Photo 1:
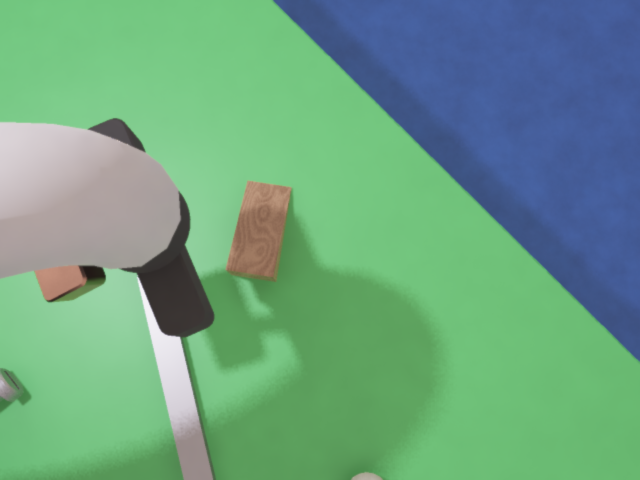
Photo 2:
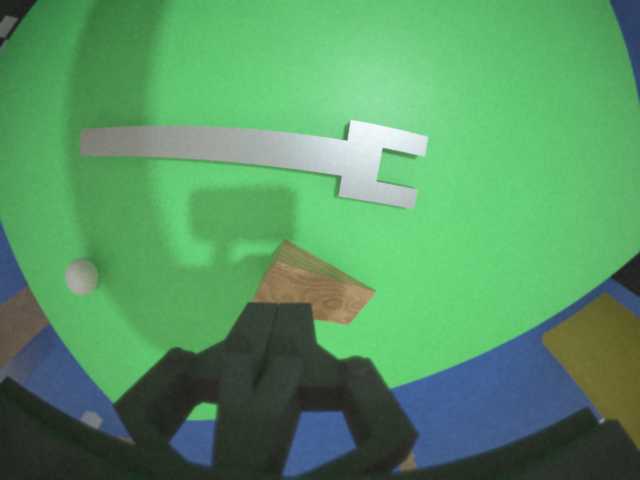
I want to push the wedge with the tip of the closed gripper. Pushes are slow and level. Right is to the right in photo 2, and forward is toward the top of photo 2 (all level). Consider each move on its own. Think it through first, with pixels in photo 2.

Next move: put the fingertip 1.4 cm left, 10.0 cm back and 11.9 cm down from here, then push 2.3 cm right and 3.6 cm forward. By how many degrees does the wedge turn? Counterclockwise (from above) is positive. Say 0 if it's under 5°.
Center of mass: [304, 286]
Path: [290, 328] to [315, 293]
Looking along the push, its line passes 1.2 cm right of the center of mass.
Pushing on the right turns it counterclockwise.
Answer: 29

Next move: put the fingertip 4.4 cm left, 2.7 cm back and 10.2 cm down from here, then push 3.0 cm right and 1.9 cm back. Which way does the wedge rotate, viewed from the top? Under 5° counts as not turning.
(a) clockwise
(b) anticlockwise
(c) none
Center of mass: [304, 286]
Path: [241, 260] to [285, 285]
Looking along the push, its line passes 0.1 cm left of the center of mass.
That leaves almost no lever to turn it.
Answer: c

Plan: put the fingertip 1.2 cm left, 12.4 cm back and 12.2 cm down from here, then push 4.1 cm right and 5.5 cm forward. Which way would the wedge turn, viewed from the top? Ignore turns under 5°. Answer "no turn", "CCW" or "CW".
Center of mass: [304, 286]
Path: [294, 346] to [340, 297]
Looking along the push, its line passes 3.1 cm right of the center of mass.
Pushing on the right turns it counterclockwise.
Answer: CCW

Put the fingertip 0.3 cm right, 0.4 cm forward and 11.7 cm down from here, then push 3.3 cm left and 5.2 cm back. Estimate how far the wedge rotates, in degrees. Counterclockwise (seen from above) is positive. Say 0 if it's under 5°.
Center of mass: [304, 286]
Path: [307, 211] to [266, 277]
Looking along the push, its line passes 2.9 cm right of the center of mass.
Pushing on the right turns it counterclockwise.
Answer: 41

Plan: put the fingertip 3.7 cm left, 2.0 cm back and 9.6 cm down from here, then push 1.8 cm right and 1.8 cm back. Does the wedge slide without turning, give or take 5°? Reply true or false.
Center of mass: [304, 286]
Path: [246, 253] to [274, 277]
Looking along the push, its line passes 0.1 cm right of the center of mass.
That leaves almost no lever to turn it.
Answer: true
